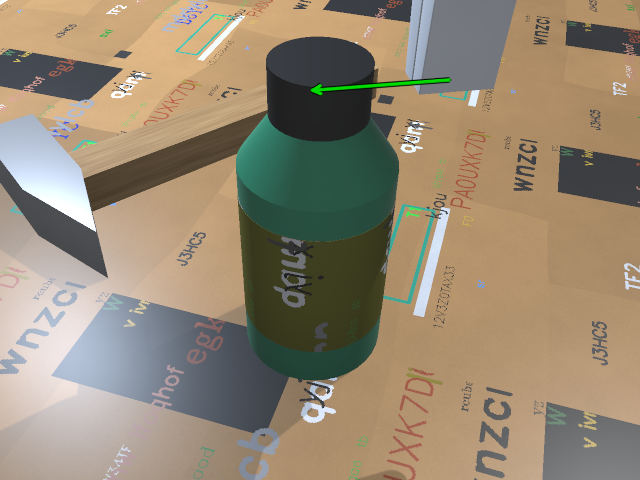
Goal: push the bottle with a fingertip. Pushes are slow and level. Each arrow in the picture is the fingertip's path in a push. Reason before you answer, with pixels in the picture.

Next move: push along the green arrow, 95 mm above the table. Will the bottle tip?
Center of mass: (315, 233)
Path: (448, 79) to (312, 90)
The push is 95 mm up, and the edge of the base is 23 mm past the center of mass.
Tipping takes table friction over about 0.2, and most tables have more.
Answer: Yes.
